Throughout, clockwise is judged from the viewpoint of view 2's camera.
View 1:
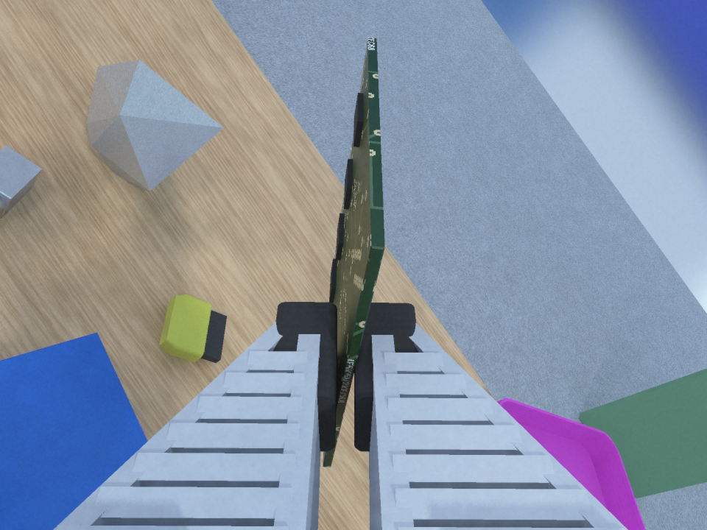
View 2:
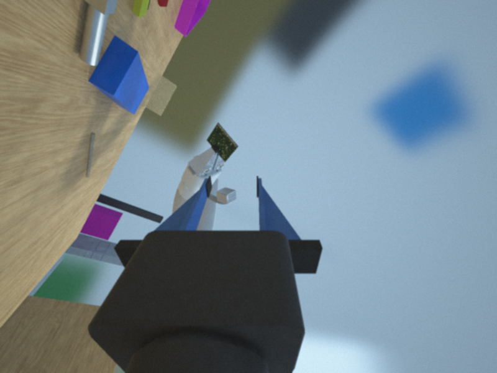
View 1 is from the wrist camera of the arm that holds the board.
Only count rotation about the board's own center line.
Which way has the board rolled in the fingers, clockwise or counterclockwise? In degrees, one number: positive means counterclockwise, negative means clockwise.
7

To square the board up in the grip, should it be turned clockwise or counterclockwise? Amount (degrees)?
Clockwise, 7°

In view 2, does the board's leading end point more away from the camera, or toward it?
Toward
